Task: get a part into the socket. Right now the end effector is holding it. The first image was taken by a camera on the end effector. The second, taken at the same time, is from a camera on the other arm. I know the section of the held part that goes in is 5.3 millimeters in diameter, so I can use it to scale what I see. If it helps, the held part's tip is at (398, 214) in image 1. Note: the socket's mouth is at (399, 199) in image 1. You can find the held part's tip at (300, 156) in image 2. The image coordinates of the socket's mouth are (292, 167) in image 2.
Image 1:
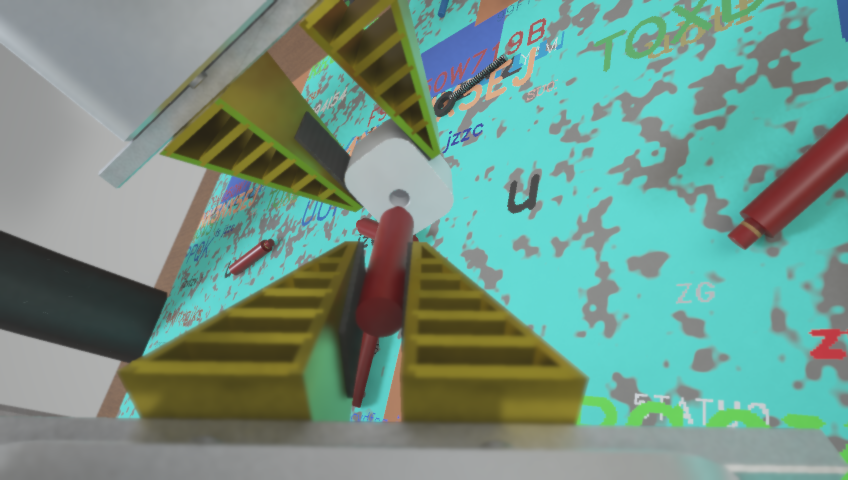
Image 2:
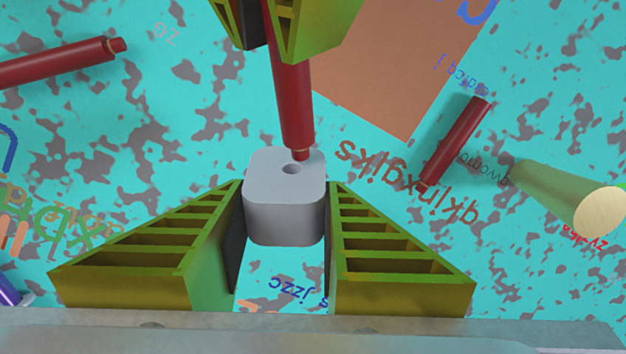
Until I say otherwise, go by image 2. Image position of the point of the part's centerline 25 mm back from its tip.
(291, 76)
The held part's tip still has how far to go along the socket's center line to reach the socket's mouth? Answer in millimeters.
2.4 mm
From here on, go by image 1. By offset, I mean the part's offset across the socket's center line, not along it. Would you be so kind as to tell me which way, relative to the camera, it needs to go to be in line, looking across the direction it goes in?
Toward the camera
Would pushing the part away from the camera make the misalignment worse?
Yes
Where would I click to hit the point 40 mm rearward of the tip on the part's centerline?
(384, 292)
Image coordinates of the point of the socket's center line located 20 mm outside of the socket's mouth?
(395, 239)
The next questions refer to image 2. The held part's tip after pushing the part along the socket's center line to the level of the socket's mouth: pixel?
(300, 162)
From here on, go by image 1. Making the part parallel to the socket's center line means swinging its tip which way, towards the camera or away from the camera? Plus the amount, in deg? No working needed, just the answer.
towards, 8°
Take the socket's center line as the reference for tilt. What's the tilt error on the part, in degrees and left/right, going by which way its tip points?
2° right
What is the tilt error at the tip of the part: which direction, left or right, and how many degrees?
Right, 2°
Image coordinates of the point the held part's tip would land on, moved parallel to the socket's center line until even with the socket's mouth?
(398, 210)
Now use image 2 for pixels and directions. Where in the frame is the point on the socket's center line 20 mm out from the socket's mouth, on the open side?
(290, 103)
